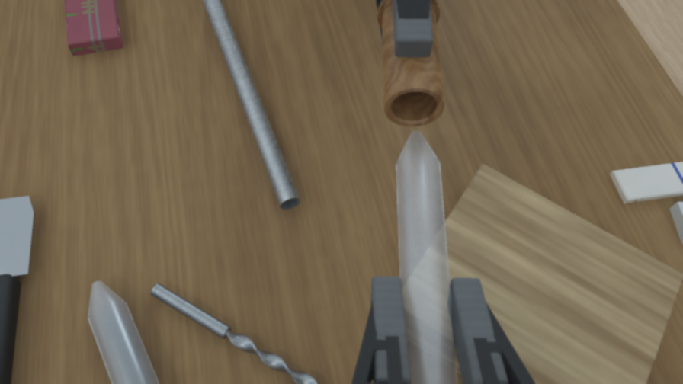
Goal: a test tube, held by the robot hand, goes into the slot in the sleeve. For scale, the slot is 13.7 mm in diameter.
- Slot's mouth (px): (414, 108)
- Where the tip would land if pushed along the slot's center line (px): (415, 128)
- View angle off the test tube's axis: 54°
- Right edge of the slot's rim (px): (437, 106)
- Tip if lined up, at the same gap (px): (414, 113)
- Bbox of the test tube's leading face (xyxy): [410, 130, 421, 136]
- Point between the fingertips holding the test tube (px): (424, 290)
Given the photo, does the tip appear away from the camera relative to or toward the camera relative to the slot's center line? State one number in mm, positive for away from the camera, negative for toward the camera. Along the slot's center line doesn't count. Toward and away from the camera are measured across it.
10
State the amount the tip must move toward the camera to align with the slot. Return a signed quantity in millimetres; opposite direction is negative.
10
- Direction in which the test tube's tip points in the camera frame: [0.02, -0.86, 0.51]
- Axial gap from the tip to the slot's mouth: 2 mm
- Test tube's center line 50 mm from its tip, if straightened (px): (425, 285)
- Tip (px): (416, 133)
